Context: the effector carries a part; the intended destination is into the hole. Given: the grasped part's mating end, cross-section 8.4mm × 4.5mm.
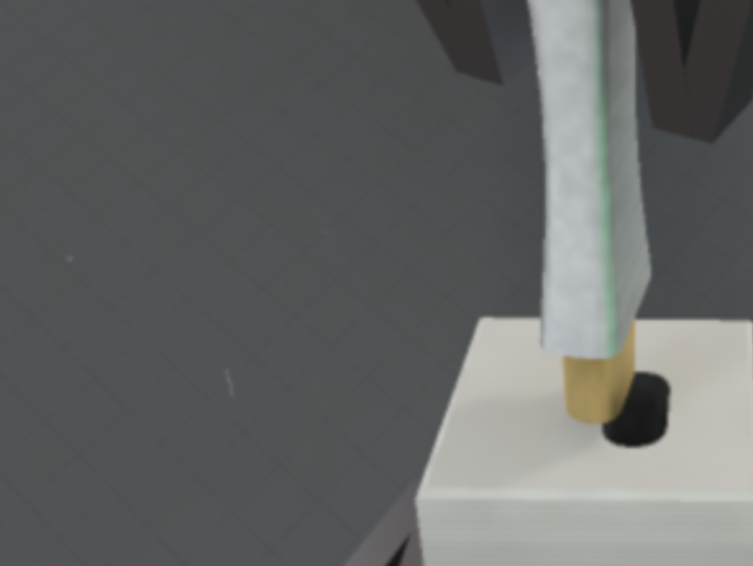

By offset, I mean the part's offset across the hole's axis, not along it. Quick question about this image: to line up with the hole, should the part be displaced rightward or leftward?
It should be displaced rightward.
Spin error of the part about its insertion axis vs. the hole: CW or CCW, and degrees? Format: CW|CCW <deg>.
CW 8
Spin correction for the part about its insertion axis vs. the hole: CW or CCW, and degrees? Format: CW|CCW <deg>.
CCW 8
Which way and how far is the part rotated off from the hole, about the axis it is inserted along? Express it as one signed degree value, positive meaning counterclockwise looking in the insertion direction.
-8°
